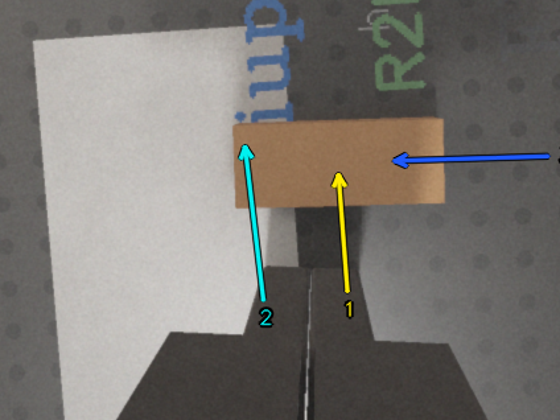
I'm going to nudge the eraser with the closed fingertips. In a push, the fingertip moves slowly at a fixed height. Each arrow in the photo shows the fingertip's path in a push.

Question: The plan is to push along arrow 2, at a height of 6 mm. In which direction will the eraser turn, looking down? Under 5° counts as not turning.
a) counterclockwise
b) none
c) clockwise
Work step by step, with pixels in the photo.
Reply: The push goes from (263, 299) to (245, 147).
In the photo, it goes mostly up.
The center of mass is at (337, 161).
The push's line passes left of the center of mass.
Pushing up, left of the center of mass, turns it clockwise.
Answer: c
